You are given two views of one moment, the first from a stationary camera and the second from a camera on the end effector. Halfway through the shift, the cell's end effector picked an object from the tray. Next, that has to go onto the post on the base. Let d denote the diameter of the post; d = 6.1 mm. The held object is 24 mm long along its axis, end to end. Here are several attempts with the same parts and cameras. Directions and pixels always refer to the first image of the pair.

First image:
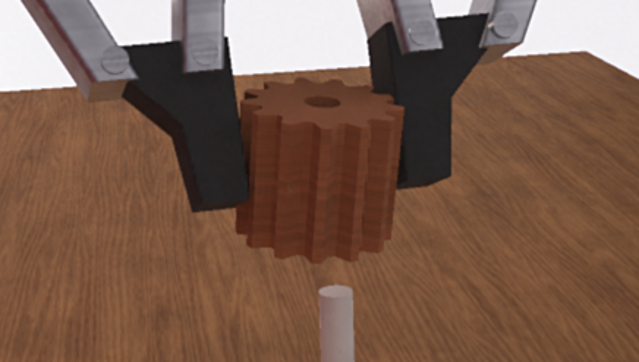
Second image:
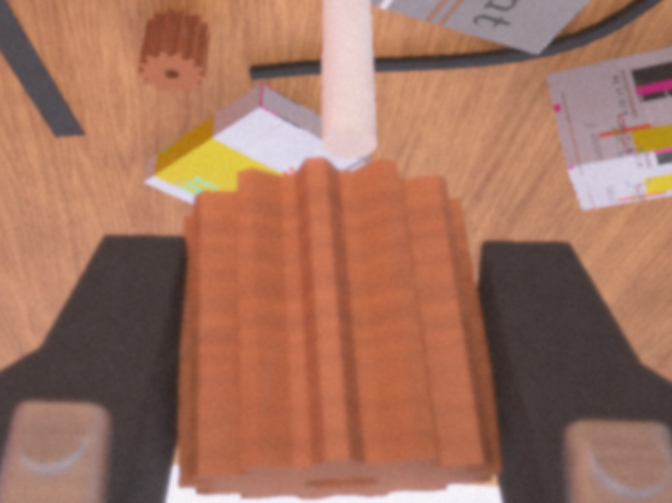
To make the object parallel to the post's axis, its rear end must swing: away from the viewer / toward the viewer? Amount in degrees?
5° away
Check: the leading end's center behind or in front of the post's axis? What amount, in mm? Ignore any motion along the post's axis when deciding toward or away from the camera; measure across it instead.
2.0 mm behind
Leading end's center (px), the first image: [313, 231]

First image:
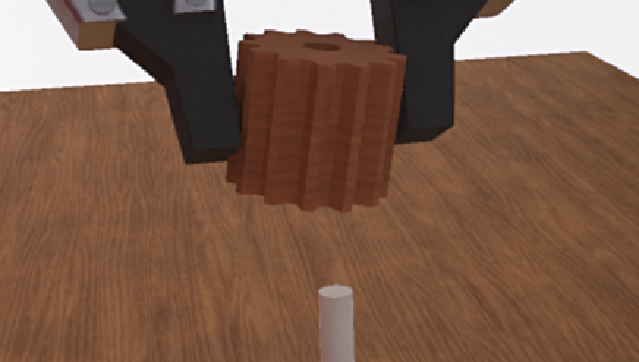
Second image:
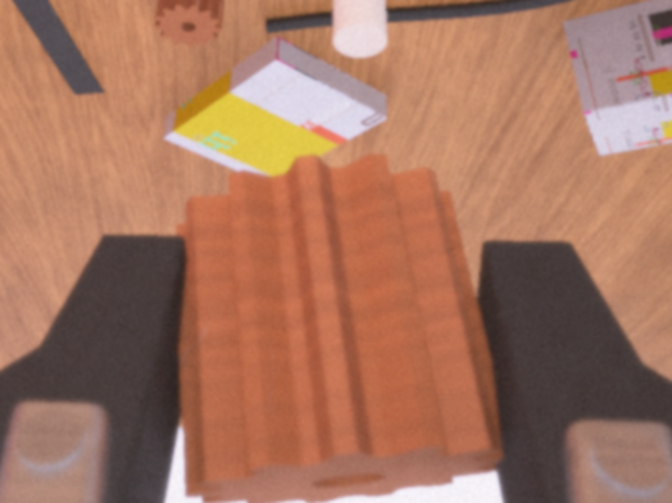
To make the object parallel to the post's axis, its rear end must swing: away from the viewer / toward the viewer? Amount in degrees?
1° away
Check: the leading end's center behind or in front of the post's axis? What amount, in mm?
3.6 mm in front
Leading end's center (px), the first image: [306, 185]

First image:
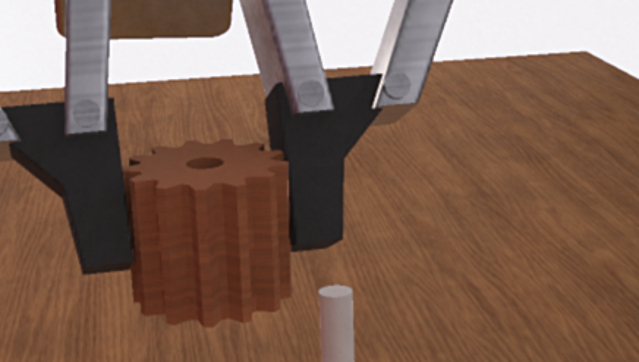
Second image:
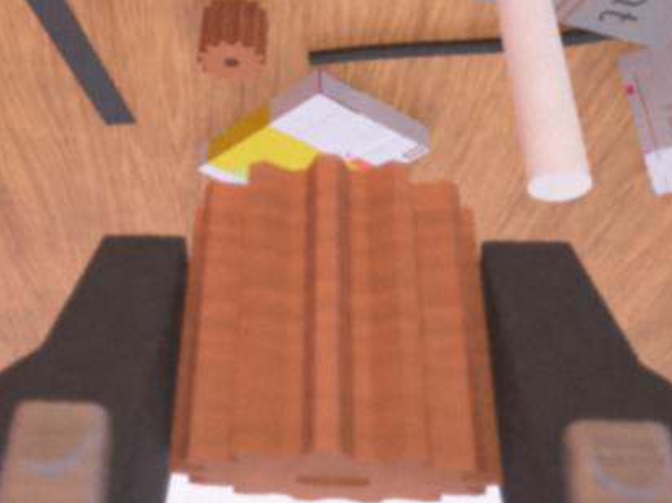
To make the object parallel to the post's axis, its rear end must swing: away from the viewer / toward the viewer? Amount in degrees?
3° away
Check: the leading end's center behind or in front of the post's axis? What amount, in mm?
6.1 mm in front
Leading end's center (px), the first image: [212, 294]
